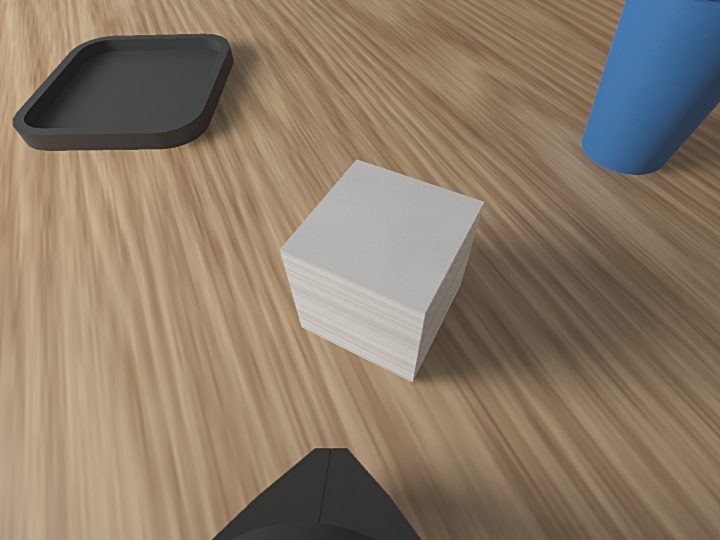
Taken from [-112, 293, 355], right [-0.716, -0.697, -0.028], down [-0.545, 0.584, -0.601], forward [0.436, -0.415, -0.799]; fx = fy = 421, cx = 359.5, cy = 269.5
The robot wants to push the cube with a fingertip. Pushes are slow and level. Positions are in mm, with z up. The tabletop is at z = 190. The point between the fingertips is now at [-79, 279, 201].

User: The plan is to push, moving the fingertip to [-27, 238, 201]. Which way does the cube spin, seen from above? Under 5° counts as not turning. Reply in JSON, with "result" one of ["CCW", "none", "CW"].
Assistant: {"result": "CW"}

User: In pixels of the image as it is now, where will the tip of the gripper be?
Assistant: [317, 304]
